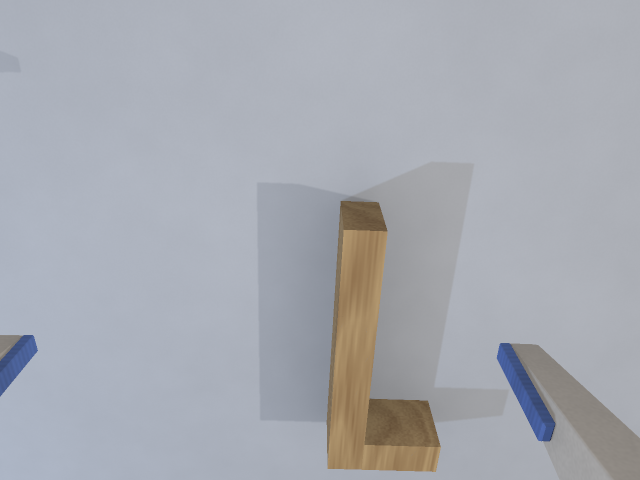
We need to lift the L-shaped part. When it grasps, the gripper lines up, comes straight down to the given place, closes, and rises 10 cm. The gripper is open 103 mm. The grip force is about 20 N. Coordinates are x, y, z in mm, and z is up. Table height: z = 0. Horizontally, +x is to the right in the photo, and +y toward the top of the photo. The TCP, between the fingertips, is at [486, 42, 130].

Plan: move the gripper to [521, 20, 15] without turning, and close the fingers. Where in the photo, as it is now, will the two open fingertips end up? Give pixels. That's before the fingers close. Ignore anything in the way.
[258, 225] and [484, 229]

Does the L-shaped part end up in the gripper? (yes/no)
yes

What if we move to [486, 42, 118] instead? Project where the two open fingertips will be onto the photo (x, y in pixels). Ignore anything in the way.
[63, 310] and [481, 318]

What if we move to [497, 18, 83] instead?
[161, 312] and [471, 318]

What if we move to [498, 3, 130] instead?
[121, 465] and [521, 471]

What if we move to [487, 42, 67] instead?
[137, 226] and [439, 232]

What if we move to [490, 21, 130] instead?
[73, 411] and [500, 418]

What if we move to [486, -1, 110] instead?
[108, 416] and [452, 421]
